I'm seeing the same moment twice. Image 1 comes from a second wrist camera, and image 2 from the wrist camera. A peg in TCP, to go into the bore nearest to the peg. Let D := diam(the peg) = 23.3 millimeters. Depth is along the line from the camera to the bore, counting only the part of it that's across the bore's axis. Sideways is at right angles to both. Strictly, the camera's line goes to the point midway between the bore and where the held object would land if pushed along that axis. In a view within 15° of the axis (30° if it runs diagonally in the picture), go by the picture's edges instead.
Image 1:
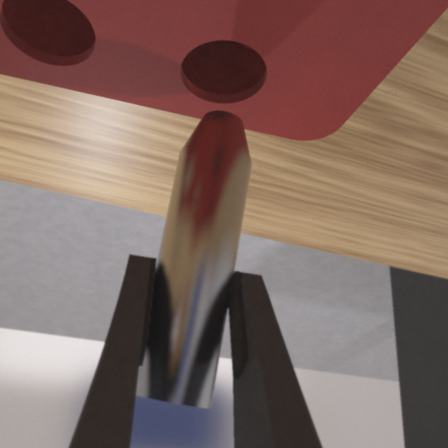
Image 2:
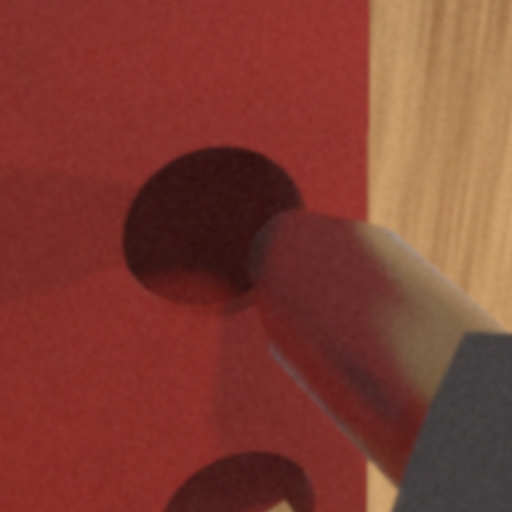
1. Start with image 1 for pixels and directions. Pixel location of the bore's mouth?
(223, 74)

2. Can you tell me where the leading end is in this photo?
(222, 121)

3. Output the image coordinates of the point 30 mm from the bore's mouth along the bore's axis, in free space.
(218, 154)

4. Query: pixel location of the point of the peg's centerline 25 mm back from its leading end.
(209, 193)

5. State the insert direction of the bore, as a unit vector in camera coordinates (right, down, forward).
[0.07, -0.93, 0.36]

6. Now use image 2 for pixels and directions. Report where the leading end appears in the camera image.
(290, 251)

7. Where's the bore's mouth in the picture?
(217, 235)

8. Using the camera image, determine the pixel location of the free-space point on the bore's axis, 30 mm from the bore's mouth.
(288, 336)

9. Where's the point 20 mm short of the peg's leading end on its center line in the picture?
(366, 325)

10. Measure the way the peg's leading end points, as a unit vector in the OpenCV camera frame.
[-0.60, -0.57, 0.56]

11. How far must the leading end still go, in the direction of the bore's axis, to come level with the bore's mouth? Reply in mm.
13 mm

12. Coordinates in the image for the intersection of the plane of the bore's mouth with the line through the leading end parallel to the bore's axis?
(260, 212)

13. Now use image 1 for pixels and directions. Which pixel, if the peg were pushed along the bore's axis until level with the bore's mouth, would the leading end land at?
(224, 89)

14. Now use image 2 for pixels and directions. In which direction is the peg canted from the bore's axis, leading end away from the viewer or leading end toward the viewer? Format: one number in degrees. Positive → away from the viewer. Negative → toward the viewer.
-8.4

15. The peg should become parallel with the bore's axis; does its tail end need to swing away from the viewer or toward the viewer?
Toward

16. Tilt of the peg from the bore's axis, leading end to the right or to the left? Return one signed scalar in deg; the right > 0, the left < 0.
-6.1

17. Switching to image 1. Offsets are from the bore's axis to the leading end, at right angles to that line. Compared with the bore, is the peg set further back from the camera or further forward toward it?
Further back

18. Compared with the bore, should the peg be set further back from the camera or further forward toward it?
Further forward
